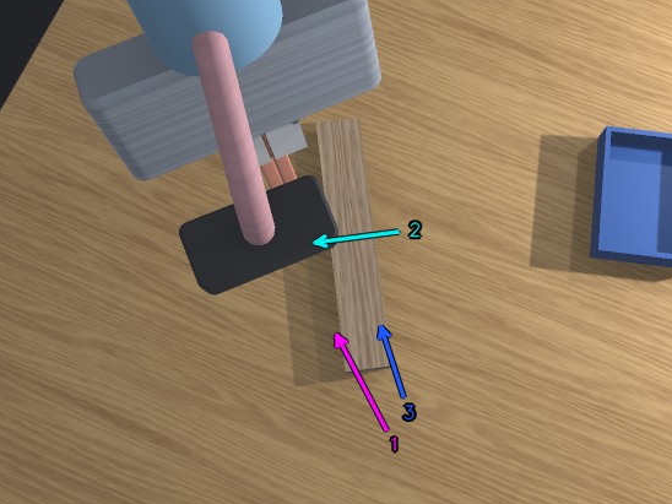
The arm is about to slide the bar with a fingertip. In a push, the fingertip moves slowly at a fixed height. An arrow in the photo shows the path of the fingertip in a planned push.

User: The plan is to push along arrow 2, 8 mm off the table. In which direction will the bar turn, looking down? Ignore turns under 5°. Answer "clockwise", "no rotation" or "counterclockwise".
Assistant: counterclockwise
